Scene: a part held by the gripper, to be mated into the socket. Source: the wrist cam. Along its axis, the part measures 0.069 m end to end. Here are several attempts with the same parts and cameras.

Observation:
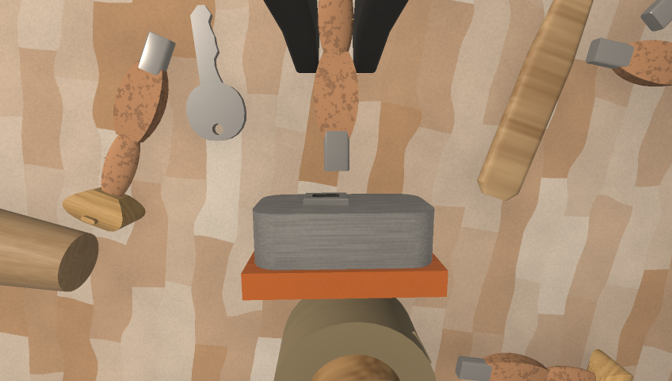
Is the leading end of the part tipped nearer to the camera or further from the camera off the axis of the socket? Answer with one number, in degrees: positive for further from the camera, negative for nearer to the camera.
-3

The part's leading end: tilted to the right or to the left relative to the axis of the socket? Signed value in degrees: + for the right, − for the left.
0

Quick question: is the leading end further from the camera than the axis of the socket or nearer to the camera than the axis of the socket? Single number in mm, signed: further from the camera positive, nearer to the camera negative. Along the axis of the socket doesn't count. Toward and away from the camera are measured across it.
3.7

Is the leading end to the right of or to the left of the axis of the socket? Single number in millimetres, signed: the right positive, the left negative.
3.4

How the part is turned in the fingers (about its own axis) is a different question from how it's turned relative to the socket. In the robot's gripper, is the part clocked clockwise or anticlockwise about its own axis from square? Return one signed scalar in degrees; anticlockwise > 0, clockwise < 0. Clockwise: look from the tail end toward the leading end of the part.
0

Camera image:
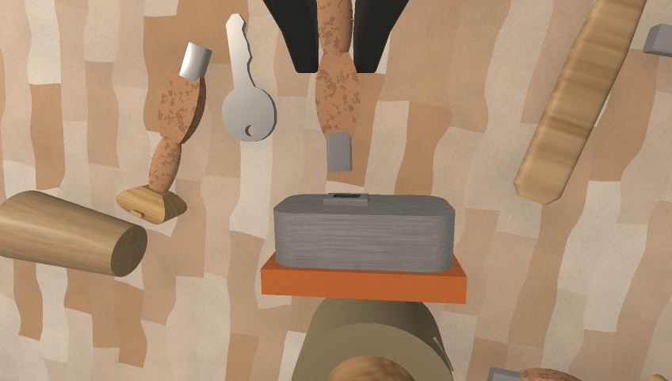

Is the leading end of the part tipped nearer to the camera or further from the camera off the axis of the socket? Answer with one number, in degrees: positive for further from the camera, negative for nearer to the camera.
-1

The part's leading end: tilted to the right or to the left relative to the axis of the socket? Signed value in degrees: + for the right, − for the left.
1

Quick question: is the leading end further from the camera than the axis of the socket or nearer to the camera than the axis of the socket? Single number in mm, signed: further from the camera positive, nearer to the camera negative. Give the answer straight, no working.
4.2

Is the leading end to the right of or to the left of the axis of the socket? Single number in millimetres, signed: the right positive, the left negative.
-2.1

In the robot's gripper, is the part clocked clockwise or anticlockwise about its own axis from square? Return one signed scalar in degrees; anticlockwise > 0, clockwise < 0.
0

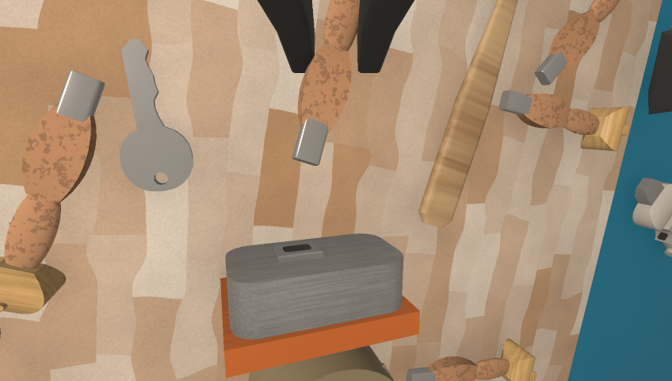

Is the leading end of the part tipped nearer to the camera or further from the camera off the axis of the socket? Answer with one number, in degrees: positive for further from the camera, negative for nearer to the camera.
-15

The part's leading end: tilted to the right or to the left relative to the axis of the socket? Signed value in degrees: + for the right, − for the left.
-16

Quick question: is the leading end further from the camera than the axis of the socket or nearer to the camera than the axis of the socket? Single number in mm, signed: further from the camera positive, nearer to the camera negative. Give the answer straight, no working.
0.7

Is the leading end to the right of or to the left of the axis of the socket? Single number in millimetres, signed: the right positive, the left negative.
3.0

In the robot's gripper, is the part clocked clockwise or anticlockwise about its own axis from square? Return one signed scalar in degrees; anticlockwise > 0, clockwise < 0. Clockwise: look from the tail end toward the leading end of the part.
20

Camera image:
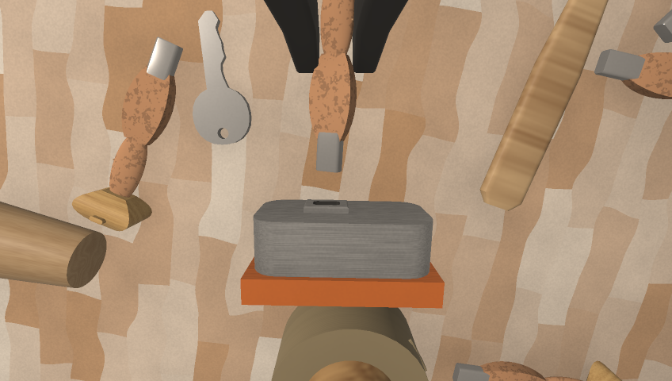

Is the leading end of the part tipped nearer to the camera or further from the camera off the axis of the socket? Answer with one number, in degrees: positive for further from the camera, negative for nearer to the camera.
0

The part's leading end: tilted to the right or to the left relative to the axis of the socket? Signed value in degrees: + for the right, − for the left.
-2

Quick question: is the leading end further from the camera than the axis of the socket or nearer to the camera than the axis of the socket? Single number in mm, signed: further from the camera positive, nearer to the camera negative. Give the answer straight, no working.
5.7

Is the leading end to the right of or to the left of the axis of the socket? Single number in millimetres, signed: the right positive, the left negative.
0.6

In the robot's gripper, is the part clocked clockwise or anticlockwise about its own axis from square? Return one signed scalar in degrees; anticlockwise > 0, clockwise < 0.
-21

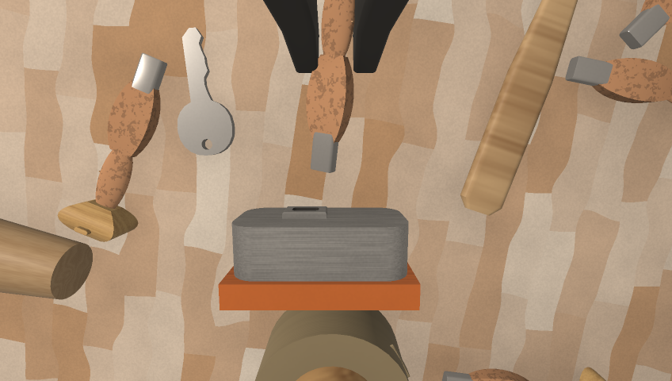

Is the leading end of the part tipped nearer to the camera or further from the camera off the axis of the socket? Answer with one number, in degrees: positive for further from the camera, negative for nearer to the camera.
7

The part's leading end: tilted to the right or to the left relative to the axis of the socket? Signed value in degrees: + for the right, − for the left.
-6

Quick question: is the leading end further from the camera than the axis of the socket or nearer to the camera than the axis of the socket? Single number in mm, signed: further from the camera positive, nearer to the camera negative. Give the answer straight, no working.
5.7

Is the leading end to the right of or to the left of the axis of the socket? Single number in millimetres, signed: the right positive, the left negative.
5.7

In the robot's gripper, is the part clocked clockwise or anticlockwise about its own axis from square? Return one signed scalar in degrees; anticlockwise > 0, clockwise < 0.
-27

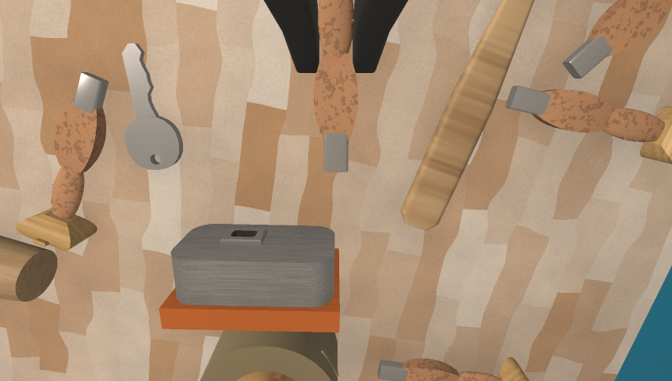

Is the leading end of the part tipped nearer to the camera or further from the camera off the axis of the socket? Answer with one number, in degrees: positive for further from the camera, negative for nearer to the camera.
-6

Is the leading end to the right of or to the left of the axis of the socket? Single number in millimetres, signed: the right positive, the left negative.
30.8

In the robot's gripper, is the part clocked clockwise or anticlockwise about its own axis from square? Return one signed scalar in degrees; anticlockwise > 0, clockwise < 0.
0

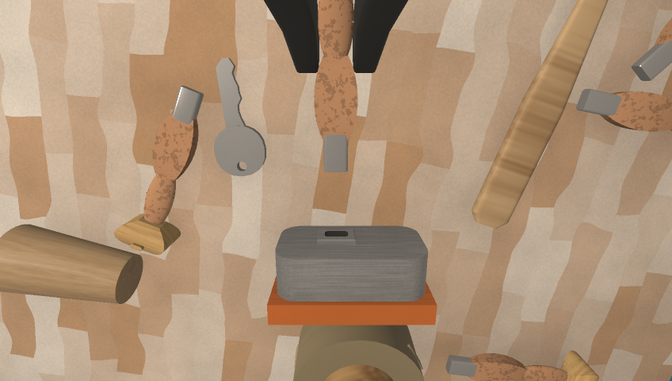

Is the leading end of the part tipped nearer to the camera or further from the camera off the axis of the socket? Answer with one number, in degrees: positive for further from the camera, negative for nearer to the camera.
0

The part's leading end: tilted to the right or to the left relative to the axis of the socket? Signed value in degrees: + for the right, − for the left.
0

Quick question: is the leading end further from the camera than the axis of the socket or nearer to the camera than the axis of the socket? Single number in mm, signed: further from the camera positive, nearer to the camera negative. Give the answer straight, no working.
-3.1

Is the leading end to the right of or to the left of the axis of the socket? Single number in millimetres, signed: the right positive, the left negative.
-0.2

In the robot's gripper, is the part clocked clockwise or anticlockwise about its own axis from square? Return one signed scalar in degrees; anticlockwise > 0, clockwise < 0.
0
